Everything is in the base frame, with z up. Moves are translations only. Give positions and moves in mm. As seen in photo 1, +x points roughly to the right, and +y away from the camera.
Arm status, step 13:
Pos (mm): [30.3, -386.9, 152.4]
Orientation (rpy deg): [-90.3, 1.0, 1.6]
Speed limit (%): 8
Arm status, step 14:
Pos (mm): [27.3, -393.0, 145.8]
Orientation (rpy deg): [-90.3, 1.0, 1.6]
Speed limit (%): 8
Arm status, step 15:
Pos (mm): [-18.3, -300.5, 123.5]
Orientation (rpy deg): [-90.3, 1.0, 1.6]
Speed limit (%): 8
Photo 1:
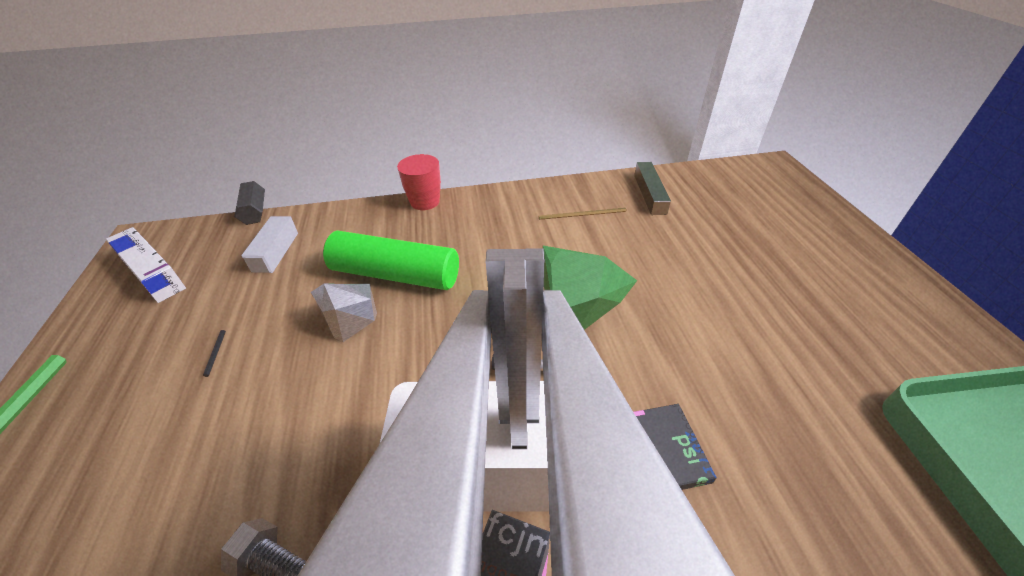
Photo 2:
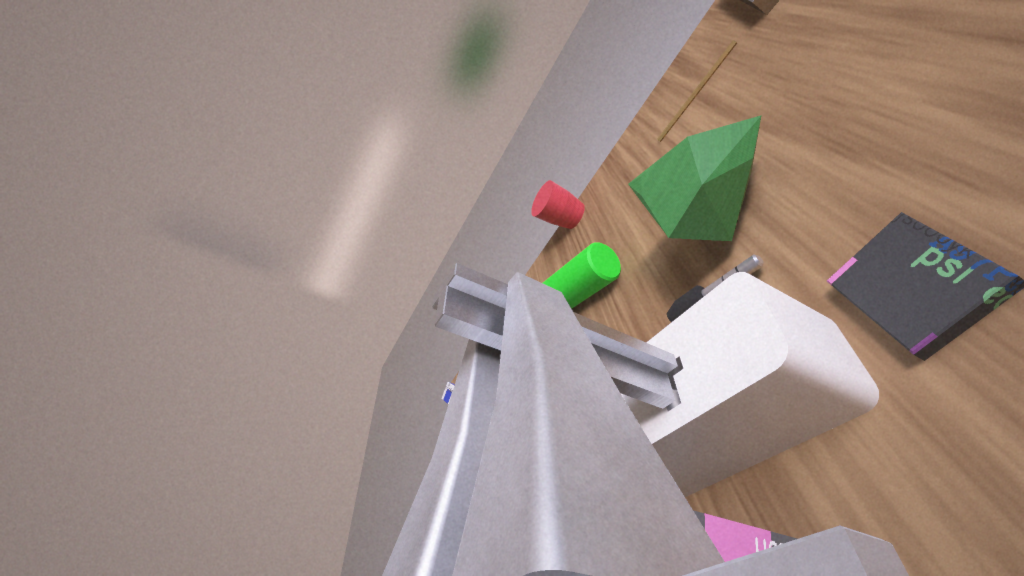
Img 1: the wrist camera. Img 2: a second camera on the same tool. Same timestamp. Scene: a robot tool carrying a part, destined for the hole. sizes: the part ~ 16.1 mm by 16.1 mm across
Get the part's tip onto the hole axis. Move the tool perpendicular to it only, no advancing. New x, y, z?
[-18.3, -300.6, 123.5]

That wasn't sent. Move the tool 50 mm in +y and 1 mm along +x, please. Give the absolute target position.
[-17.3, -250.5, 123.5]

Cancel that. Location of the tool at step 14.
[27.3, -393.0, 145.8]
